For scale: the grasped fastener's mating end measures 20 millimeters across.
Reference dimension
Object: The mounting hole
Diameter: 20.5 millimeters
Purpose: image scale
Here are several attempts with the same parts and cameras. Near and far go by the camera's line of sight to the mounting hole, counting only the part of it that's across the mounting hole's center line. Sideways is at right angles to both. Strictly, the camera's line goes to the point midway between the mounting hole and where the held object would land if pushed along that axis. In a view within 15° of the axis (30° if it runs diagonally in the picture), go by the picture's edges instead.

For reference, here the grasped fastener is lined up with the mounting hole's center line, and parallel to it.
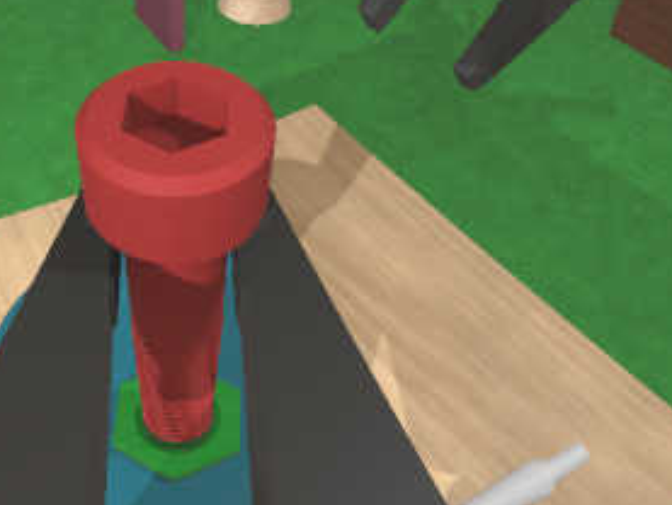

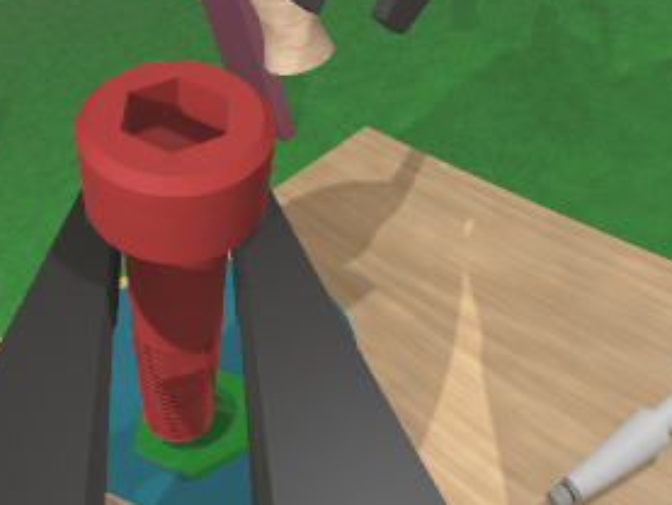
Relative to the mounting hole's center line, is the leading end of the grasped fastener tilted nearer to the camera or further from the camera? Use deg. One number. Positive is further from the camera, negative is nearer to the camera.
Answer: 18
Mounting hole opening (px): (195, 416)

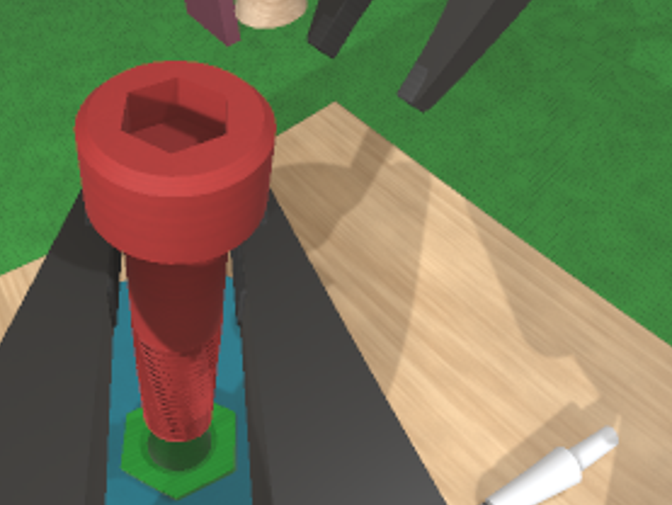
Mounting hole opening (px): (177, 440)

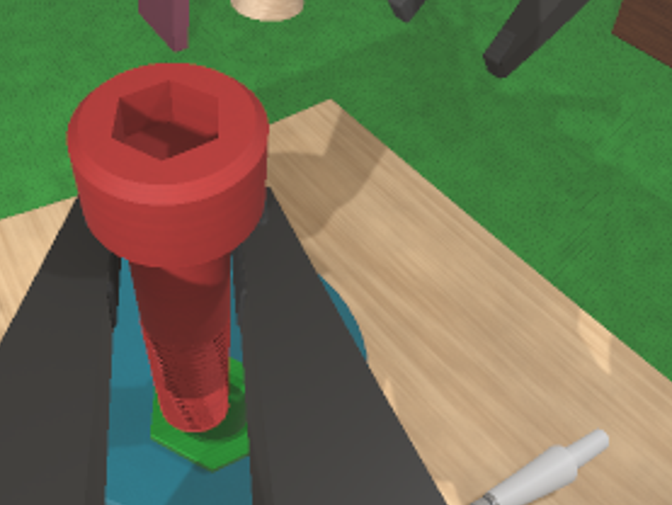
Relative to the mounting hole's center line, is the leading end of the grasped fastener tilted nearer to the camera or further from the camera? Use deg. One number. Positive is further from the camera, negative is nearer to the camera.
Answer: 2
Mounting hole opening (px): (214, 406)

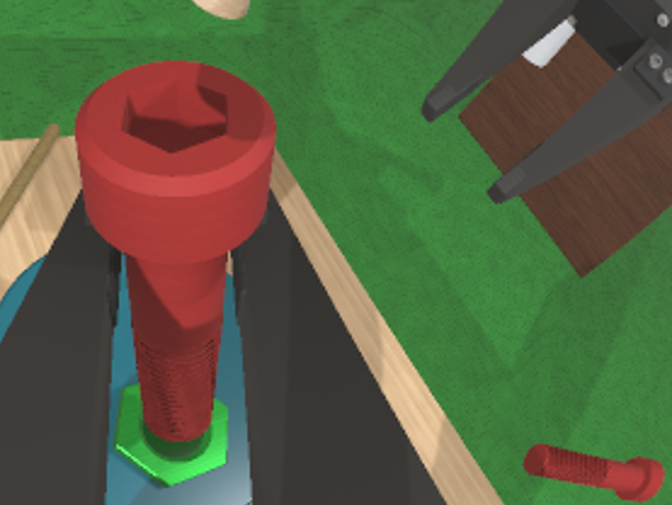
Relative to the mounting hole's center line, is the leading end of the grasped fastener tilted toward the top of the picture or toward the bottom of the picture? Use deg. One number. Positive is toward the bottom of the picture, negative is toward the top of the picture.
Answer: 6
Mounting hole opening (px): (176, 426)

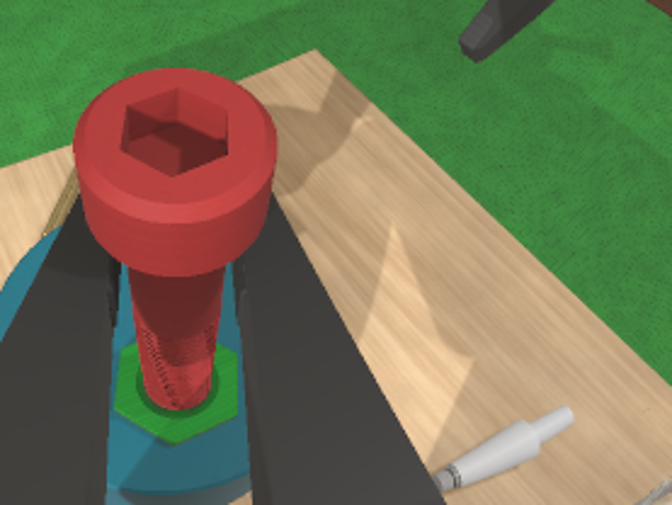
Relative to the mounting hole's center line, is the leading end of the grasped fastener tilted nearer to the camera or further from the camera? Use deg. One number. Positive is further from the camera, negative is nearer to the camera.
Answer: 0
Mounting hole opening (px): (177, 381)

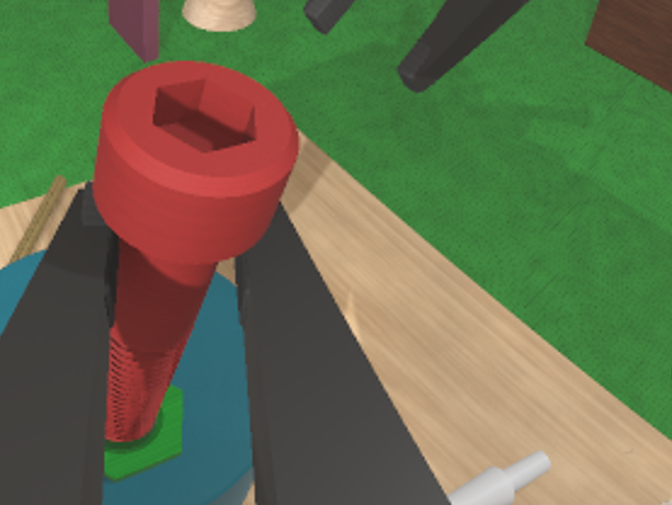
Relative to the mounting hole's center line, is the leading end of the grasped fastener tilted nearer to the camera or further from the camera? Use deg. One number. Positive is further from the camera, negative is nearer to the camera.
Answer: 2
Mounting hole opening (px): (120, 416)

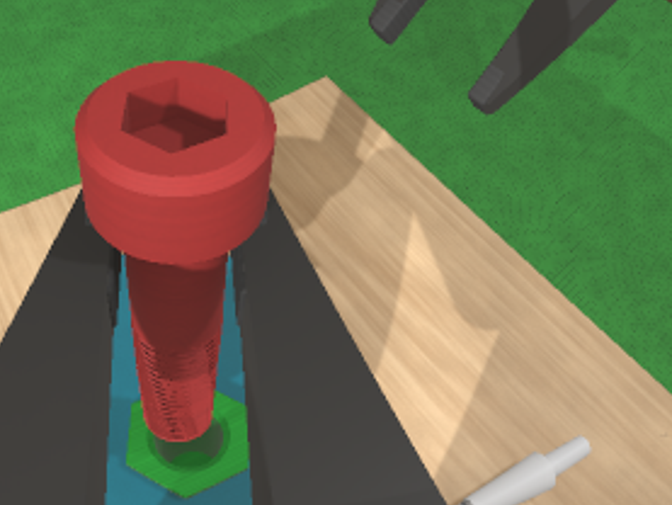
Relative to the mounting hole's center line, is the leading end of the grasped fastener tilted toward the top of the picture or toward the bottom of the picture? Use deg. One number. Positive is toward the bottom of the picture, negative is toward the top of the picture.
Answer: 6
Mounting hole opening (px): (188, 435)
